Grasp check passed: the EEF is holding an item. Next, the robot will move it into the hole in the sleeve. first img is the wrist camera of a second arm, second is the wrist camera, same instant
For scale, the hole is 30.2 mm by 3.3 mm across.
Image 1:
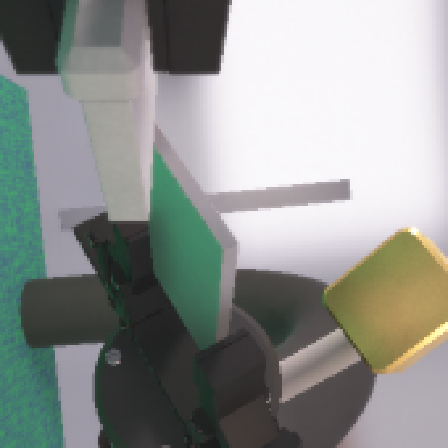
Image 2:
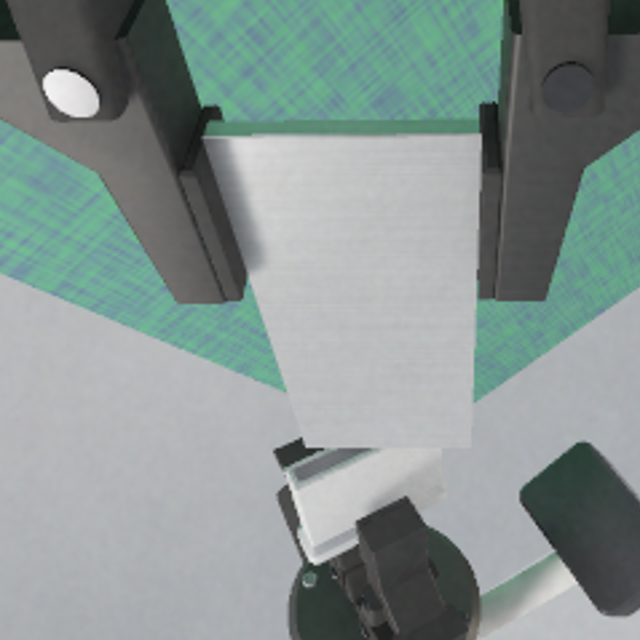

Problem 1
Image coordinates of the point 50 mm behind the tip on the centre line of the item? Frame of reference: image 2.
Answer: [357, 226]
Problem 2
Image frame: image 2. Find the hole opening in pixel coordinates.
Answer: [366, 443]
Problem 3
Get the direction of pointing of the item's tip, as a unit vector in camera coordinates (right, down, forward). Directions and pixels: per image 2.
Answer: [0.01, 0.57, 0.82]
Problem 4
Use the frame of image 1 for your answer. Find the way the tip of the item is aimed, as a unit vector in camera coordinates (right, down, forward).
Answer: [0.02, -0.50, -0.86]
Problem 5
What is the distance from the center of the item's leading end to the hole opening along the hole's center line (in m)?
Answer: 0.0098 m
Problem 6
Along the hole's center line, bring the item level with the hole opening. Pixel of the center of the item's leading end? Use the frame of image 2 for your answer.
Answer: [390, 468]
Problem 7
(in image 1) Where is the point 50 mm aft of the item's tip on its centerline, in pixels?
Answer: [187, 296]
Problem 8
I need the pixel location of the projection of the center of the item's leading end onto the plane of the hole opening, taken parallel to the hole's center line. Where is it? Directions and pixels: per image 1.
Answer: [182, 142]
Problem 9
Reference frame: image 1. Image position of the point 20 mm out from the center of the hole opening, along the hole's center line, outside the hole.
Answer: [145, 203]
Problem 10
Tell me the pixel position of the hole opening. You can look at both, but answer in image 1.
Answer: [135, 134]
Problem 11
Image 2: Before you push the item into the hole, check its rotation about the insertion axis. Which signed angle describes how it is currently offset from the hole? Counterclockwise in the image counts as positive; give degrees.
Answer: -31°
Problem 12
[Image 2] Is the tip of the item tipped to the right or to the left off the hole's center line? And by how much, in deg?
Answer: Right, 2 degrees
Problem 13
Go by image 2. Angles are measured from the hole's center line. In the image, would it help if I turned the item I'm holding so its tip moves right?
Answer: No
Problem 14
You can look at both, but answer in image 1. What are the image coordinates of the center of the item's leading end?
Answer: [184, 178]
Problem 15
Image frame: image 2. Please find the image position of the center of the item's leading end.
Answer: [389, 441]
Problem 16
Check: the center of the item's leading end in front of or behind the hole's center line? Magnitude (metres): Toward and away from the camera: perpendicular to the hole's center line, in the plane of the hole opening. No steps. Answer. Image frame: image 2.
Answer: In front, 0.0063 m
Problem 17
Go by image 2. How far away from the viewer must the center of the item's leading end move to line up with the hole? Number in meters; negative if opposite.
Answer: 0.0063
